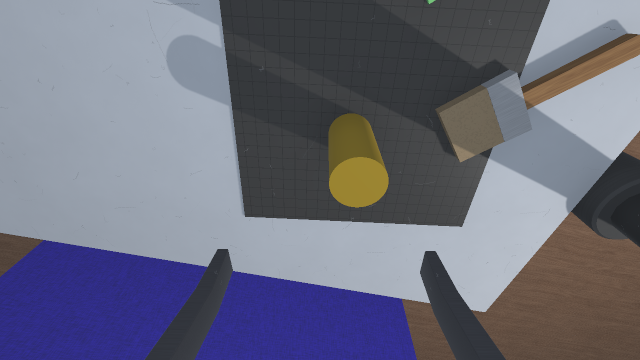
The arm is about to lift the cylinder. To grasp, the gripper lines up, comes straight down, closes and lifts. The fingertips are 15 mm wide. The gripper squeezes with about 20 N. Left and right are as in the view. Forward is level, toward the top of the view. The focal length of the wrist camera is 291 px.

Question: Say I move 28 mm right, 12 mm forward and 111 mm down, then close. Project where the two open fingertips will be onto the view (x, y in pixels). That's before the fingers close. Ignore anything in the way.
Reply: (301, 144) and (421, 145)

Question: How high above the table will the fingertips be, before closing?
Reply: 72 mm

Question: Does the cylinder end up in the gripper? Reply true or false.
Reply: false

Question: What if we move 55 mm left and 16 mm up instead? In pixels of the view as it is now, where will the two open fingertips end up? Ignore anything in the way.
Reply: (100, 284) and (308, 287)

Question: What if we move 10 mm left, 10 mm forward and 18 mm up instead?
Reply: (190, 275) and (414, 278)

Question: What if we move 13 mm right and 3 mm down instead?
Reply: (257, 256) and (446, 258)

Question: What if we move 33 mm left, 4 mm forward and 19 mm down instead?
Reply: (179, 227) and (352, 228)

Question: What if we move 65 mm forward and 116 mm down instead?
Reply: (261, 74) and (393, 74)

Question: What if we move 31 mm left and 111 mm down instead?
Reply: (231, 157) and (346, 158)

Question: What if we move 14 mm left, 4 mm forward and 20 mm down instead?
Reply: (213, 228) and (387, 229)

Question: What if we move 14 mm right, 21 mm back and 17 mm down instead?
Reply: (268, 263) and (431, 265)
